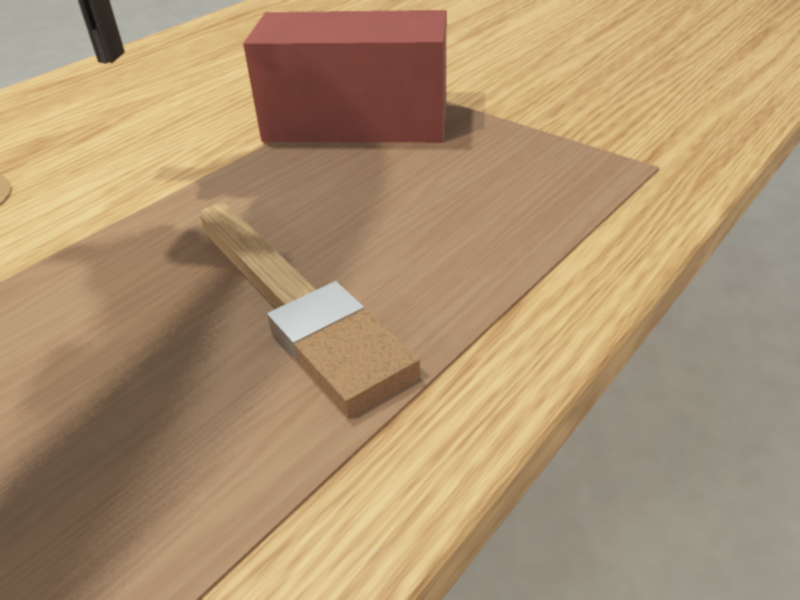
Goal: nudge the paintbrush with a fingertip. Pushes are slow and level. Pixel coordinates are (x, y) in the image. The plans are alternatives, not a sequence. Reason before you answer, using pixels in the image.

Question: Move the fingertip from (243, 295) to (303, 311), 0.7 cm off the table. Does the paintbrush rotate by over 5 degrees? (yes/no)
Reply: Center of mass: (300, 303)
Looking along the push, its line passes 0.6 cm right of the center of mass.
The fingertip meets that side 60° from head-on, so it slides along it, and the force ends up near the center of mass.
Answer: no

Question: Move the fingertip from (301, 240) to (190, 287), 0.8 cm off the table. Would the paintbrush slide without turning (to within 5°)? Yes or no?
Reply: Center of mass: (300, 303)
Looking along the push, its line passes 4.6 cm right of the center of mass.
Pushing on the right turns it counterclockwise.
Answer: No

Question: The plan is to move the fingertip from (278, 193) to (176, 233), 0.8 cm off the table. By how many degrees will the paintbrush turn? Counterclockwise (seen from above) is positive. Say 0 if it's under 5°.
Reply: Center of mass: (300, 303)
Looking along the push, its line passes 9.9 cm right of the center of mass.
Pushing on the right turns it counterclockwise.
Answer: 19

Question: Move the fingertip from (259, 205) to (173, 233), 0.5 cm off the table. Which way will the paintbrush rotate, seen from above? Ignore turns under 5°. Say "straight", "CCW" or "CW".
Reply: Center of mass: (300, 303)
Looking along the push, its line passes 10.2 cm right of the center of mass.
Pushing on the right turns it counterclockwise.
Answer: CCW

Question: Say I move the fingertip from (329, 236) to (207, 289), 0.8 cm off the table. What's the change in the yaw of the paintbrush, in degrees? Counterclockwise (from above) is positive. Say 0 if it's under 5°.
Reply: Center of mass: (300, 303)
Looking along the push, its line passes 3.8 cm right of the center of mass.
Pushing on the right turns it counterclockwise.
Answer: 31
